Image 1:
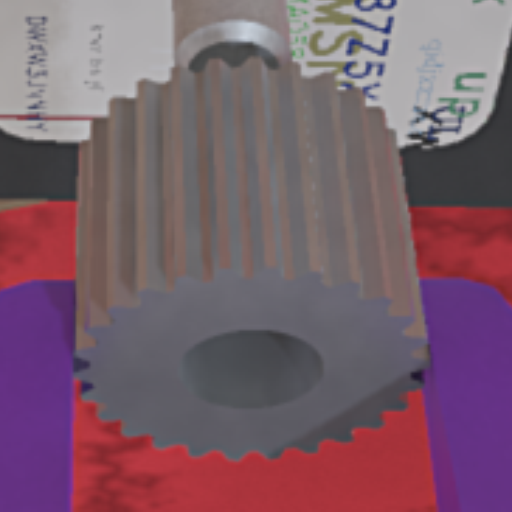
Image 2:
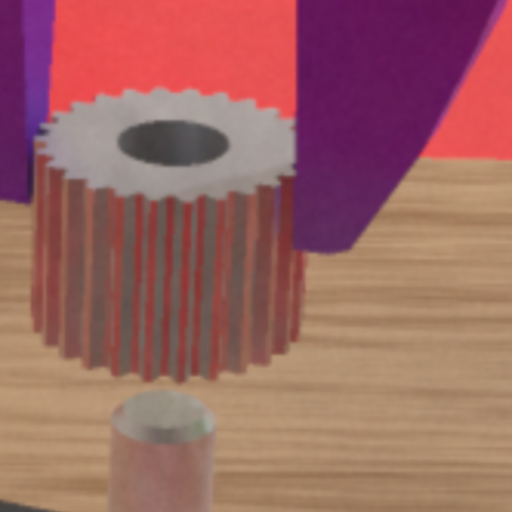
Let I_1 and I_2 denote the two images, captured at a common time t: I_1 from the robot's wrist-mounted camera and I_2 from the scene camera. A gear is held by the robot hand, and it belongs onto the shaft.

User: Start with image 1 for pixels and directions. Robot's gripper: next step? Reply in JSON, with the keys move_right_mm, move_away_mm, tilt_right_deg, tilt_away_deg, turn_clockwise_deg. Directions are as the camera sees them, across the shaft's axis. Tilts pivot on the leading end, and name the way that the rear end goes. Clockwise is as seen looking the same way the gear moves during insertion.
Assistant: {"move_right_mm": 0.1, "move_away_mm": 0.1, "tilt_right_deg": 0, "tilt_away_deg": 0, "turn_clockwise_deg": 0}
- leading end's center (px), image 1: [238, 161]
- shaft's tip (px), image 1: [233, 71]
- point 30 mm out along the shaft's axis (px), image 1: [256, 427]
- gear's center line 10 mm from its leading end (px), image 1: [245, 277]
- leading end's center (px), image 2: [166, 320]
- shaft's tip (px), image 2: [163, 408]
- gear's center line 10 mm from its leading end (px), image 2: [170, 218]
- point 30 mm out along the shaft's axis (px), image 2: [176, 99]
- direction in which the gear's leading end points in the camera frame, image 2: [-0.01, 0.85, 0.53]
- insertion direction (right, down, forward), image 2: [-0.01, 0.85, 0.53]
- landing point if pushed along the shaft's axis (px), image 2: [163, 408]
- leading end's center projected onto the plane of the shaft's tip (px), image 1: [232, 70]
